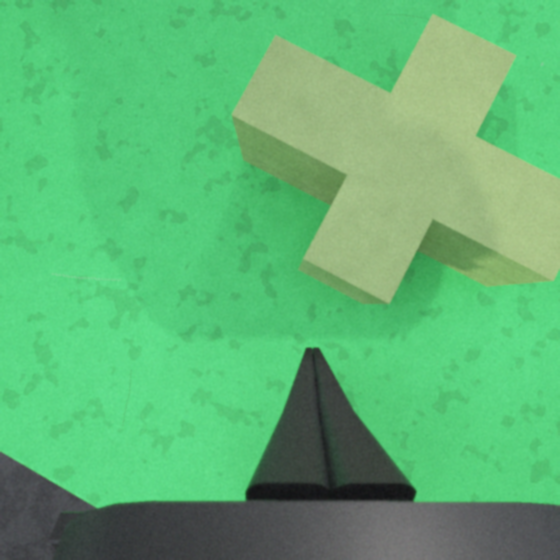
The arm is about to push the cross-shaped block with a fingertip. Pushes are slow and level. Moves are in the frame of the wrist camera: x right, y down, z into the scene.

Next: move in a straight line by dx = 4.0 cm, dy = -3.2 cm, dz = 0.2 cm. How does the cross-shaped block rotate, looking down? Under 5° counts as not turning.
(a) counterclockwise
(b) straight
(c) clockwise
a
